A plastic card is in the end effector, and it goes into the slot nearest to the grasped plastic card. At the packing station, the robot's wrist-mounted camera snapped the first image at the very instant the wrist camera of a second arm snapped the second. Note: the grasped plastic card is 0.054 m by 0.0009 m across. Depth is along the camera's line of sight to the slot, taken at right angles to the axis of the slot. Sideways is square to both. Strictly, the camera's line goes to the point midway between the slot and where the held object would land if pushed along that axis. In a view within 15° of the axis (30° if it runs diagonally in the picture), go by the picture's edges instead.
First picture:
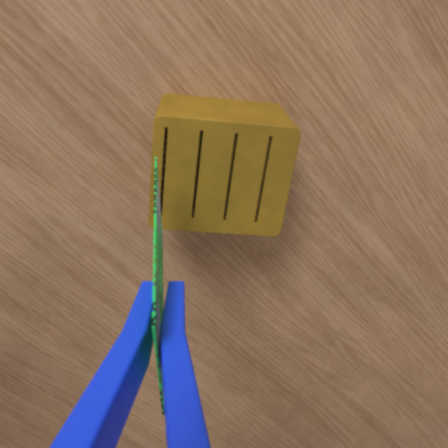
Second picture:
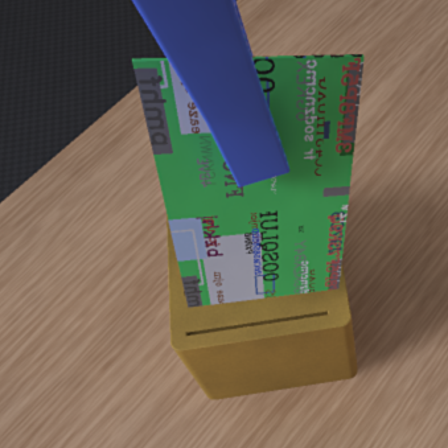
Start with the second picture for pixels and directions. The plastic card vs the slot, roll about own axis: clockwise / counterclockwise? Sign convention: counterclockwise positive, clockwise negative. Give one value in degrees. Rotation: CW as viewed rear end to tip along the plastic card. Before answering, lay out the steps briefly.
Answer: Across its tip, its midline runs from (192, 306) to (334, 288)
Matched to the slot, that would run from (191, 300) to (336, 294)
So it's rolled about 6° counterclockwise
Final answer: 6
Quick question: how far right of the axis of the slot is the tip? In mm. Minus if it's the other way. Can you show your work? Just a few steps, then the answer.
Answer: Tip at (265, 297), slot at (257, 322)
Gap along the axis ≈ 16.6 mm
Pushed straight in, it lands at (274, 321)
Its miss has a component of 15.8 px right
Scale that way ≈ 2.61 px/mm
Offset = 15.8 / 2.61 = 6.1 mm
Final answer: 6.1
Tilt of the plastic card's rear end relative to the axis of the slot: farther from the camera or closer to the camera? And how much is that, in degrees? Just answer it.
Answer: 3 deg farther
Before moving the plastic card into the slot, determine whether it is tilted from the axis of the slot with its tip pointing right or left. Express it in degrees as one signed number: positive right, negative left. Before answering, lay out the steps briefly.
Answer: Tip at (265, 297)
50 mm back along its center line: (259, 183)
If it were straight, that would be at (230, 197)
The difference has a component of 32.9 px right
At about 3.53 px/mm, that's 32.9 / 3.53 = 9.3 mm
Its rear end leans asin(9.3 / 50) = 11° that way, so its tip points left
Final answer: -11
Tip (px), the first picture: (159, 199)
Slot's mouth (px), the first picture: (163, 174)
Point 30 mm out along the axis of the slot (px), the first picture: (158, 202)
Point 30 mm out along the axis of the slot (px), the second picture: (239, 276)
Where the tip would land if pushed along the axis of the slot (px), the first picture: (161, 184)
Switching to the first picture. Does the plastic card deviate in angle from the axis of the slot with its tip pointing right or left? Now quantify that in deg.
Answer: 6 deg left
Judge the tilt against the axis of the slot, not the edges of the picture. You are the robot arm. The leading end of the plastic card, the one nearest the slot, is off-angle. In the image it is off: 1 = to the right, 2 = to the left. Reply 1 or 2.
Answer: 2
